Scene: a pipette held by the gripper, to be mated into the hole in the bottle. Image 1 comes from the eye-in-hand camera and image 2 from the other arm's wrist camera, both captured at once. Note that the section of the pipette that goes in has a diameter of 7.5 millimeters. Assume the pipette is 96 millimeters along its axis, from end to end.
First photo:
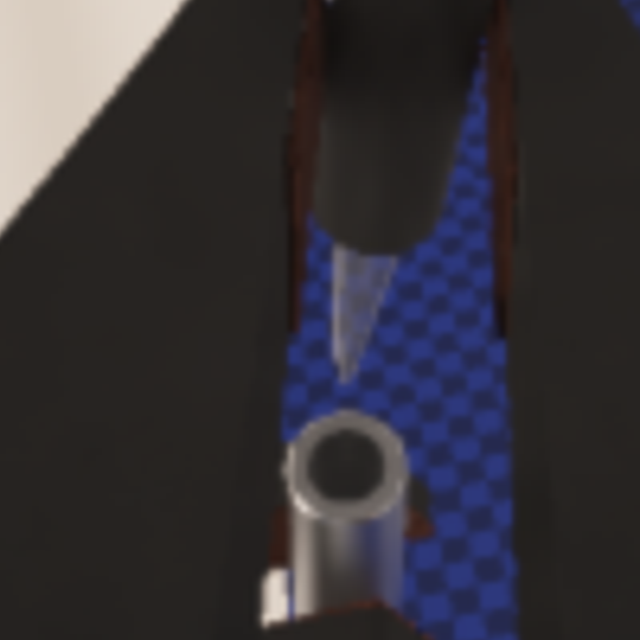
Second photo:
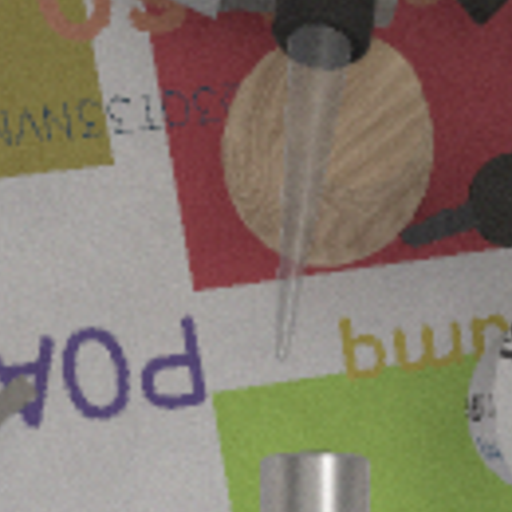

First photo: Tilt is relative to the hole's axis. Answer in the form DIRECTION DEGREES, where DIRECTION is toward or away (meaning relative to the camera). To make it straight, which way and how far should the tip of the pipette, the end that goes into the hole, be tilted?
toward 7
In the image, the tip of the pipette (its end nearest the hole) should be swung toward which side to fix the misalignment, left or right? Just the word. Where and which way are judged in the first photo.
right
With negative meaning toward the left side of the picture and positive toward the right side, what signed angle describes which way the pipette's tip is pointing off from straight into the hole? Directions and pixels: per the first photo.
-4°
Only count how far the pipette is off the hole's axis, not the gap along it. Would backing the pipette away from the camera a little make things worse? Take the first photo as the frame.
Yes
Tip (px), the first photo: (345, 377)
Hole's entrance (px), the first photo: (346, 466)
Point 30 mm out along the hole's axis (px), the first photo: (344, 314)
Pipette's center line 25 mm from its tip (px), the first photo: (363, 269)
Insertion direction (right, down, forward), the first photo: [-0.04, 0.70, 0.71]
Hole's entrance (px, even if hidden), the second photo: (315, 459)
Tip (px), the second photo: (280, 359)
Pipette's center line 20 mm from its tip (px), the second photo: (301, 194)
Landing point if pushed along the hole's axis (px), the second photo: (280, 458)
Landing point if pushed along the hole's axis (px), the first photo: (345, 432)
